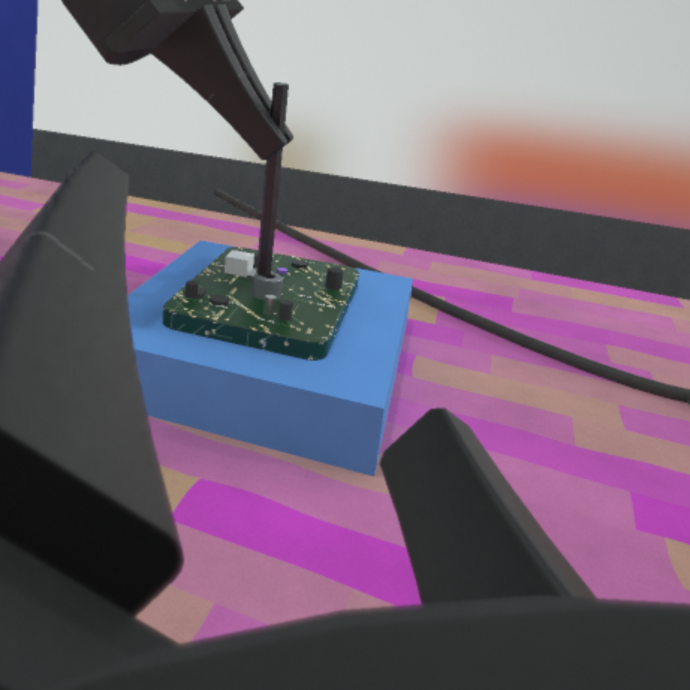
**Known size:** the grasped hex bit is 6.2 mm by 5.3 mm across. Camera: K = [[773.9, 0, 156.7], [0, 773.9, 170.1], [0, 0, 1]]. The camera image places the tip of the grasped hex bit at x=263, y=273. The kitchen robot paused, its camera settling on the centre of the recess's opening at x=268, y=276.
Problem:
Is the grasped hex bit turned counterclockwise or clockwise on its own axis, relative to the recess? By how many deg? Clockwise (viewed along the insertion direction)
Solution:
Hard to tell from this view: probably between 37° clockwise and 9° counterclockwise. A closer look or another angle would help.

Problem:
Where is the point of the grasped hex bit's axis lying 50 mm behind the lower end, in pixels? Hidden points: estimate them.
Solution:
x=274, y=154

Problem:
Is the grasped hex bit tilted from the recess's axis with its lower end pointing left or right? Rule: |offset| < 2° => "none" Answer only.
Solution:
none

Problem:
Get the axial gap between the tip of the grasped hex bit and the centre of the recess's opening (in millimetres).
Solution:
0.3 mm

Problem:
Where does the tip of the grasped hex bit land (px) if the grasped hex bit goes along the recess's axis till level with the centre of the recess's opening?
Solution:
x=263, y=274

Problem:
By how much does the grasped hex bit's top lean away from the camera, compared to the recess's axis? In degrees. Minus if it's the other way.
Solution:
-3

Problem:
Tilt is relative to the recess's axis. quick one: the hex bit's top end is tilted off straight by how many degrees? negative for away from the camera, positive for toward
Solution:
+3°

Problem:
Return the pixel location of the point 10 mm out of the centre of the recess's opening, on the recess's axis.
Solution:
x=271, y=252
